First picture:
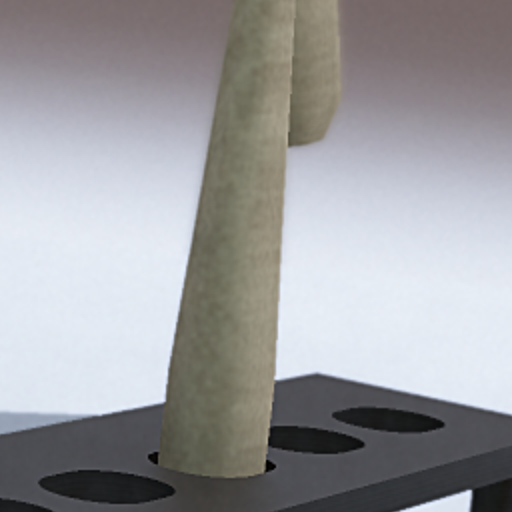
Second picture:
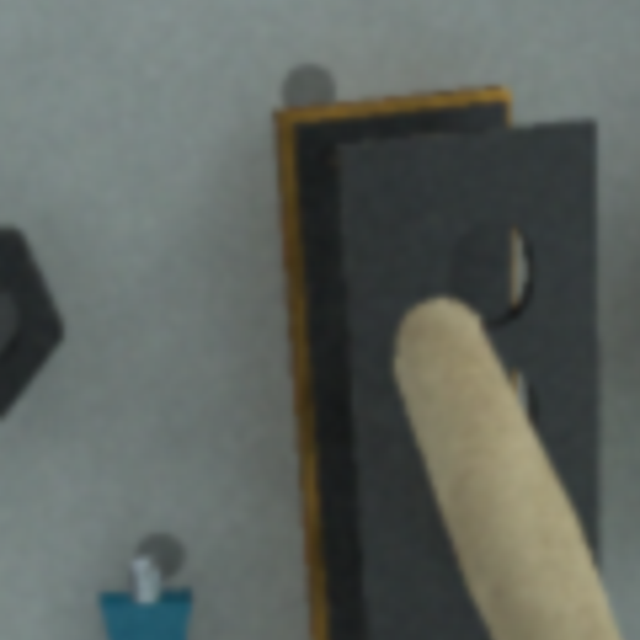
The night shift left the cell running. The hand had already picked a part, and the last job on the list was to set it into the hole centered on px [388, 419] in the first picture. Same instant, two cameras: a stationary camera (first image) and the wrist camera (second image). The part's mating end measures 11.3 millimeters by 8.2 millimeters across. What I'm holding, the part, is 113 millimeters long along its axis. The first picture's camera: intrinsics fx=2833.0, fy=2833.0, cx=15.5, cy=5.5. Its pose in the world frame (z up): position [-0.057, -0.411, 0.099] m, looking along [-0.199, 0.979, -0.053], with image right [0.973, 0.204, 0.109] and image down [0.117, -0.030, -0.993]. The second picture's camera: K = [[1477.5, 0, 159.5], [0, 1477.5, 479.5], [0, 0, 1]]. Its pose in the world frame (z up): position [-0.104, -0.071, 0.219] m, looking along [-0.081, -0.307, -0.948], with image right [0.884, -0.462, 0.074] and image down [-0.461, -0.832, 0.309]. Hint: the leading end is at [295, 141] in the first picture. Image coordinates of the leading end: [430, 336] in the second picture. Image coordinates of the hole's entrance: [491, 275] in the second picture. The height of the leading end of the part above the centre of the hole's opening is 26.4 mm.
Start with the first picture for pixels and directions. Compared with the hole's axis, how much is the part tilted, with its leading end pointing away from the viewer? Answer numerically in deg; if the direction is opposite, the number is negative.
6

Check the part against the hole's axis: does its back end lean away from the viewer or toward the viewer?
Toward

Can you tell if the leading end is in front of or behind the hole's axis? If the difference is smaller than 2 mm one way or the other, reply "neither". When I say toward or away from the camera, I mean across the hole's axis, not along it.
Behind

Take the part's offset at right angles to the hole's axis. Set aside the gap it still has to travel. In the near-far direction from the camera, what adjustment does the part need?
Move it nearer the camera.

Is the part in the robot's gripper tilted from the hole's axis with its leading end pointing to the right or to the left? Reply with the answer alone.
Right

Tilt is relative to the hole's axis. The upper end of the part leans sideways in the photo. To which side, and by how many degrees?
Left, 9°

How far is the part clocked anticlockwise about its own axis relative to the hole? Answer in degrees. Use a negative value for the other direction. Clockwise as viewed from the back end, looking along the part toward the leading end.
-5
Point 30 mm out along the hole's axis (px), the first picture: [423, 125]
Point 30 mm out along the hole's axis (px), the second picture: [576, 327]
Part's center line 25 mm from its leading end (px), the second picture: [476, 445]
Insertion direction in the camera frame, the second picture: [-0.07, -0.31, 0.95]
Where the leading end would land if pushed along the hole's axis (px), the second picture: [376, 288]
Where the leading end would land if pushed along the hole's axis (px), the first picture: [266, 392]
